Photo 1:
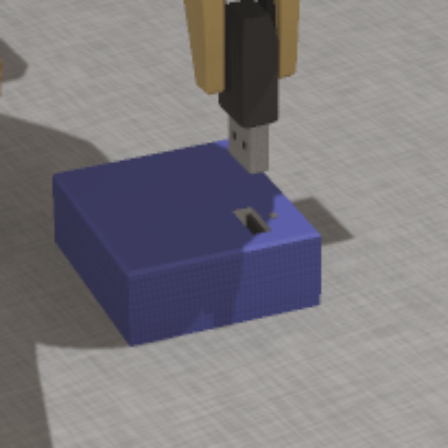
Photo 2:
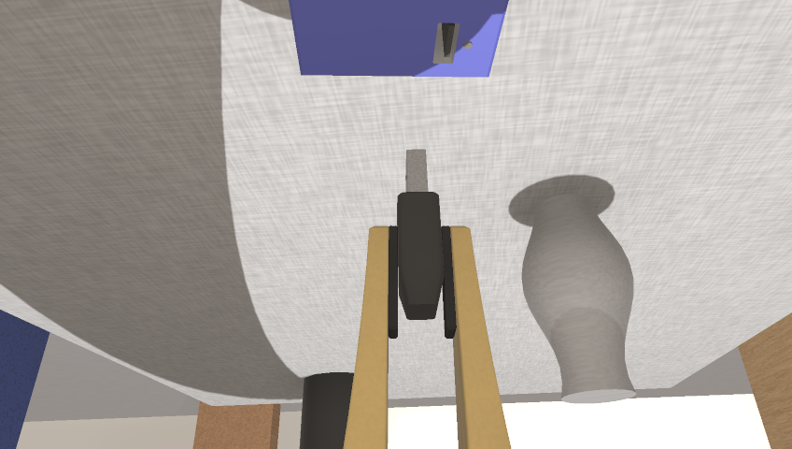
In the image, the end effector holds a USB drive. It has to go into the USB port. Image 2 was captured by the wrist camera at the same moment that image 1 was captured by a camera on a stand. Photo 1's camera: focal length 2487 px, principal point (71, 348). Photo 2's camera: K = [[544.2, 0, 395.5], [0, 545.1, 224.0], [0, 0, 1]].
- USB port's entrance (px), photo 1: (252, 220)
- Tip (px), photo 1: (248, 161)
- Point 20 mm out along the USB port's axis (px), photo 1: (252, 144)
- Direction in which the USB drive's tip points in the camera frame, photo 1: [0.04, 0.85, 0.53]
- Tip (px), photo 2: (415, 163)
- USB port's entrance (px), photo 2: (445, 44)
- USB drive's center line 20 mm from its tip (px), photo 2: (418, 238)
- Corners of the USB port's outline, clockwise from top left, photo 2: (438, 22), (459, 23), (452, 63), (432, 63)
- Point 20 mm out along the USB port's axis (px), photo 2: (451, 110)
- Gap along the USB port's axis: 24.1 mm
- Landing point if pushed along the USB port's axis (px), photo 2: (411, 87)
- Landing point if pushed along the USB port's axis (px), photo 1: (248, 255)
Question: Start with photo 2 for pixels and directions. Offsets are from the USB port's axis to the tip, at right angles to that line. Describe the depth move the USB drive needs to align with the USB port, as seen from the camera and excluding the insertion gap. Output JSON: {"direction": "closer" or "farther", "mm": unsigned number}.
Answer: {"direction": "closer", "mm": 13.5}
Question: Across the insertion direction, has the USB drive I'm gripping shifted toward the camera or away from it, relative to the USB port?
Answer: It has shifted away from the camera.
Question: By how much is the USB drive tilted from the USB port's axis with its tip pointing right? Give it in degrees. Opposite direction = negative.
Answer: 0
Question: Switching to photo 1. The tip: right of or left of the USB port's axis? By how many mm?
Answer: 0.9 mm left
